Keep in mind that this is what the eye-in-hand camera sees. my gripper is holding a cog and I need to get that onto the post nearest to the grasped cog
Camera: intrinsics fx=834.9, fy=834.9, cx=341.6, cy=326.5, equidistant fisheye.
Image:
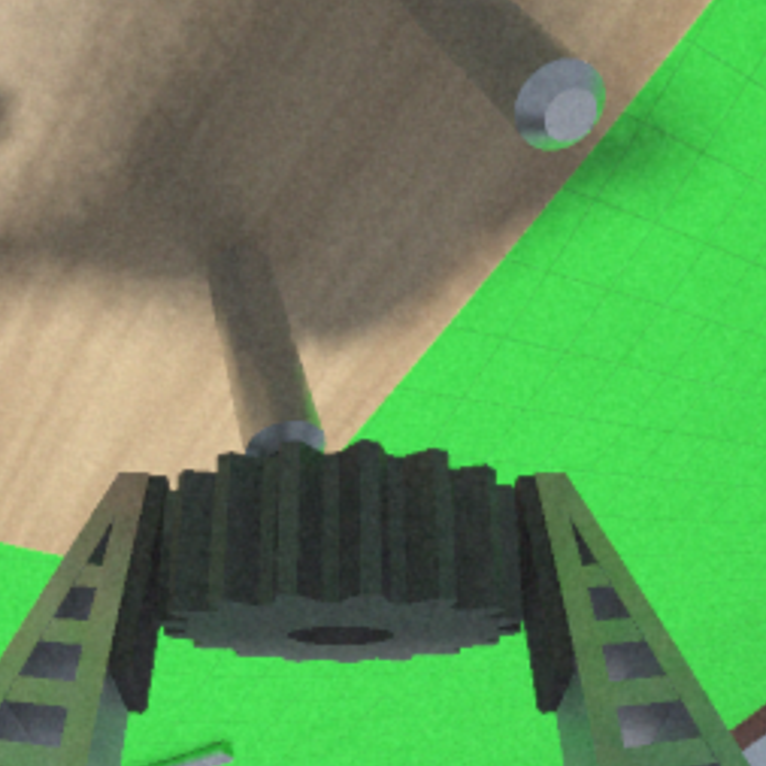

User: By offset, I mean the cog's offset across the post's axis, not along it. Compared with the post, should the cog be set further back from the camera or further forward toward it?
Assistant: Further forward

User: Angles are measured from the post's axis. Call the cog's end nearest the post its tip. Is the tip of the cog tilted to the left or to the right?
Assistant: The tip is tilted to the right.

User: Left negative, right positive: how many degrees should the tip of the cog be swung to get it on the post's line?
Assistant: -15.9°

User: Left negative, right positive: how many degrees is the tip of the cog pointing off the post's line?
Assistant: 15.9°

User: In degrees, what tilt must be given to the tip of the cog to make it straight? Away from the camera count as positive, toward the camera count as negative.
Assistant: +15.6°

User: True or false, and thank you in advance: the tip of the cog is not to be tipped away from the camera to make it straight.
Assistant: False

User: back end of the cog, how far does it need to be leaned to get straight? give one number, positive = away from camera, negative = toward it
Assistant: -15.6°

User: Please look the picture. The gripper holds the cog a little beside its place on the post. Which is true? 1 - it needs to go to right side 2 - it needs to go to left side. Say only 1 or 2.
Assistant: 2

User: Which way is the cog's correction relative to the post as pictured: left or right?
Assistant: Left
